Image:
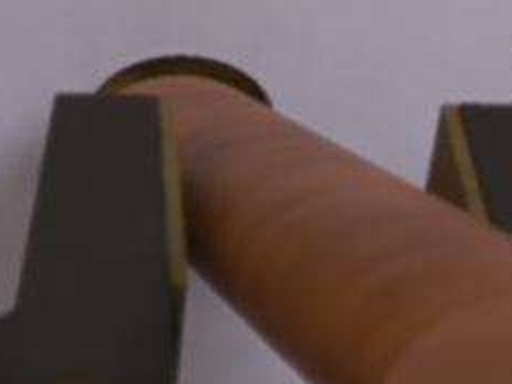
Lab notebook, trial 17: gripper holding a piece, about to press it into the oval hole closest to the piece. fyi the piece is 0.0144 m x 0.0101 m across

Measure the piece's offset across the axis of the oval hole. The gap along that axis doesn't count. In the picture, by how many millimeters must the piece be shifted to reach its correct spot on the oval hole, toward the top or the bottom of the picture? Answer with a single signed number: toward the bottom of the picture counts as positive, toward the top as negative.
-0.6 mm
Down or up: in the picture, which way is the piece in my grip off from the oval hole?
down
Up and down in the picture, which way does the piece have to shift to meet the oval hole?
Up
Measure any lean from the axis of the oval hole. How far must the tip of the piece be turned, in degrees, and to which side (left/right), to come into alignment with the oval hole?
9 degrees, right
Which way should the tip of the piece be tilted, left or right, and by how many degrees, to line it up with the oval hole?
Right, 9 degrees
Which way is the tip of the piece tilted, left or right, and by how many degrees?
Left, 9 degrees
